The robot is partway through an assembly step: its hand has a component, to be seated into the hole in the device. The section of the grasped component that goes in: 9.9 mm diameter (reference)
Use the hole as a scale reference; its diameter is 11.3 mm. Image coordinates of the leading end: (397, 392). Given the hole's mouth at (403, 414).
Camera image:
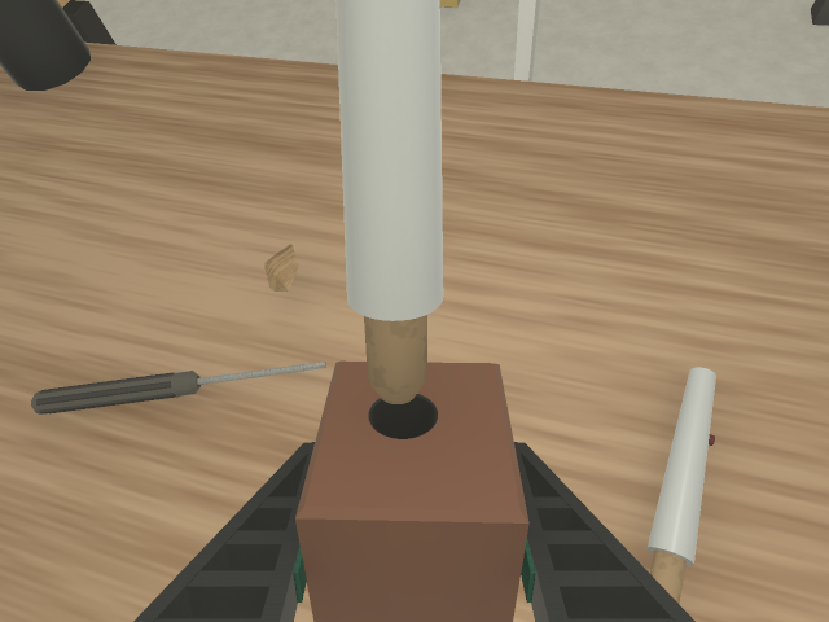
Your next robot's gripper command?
Shift the component 1 mm right and 1 mm towards the camera. Then slide it straight in.
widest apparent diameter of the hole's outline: 65 px
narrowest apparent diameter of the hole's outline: 44 px
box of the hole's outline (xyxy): [370, 393, 435, 437]
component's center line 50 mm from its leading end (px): (389, 73)
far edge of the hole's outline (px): (402, 393)
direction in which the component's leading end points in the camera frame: [0.00, 0.86, 0.51]
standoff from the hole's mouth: 4 mm
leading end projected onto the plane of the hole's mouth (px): (398, 408)
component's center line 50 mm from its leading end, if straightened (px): (389, 73)
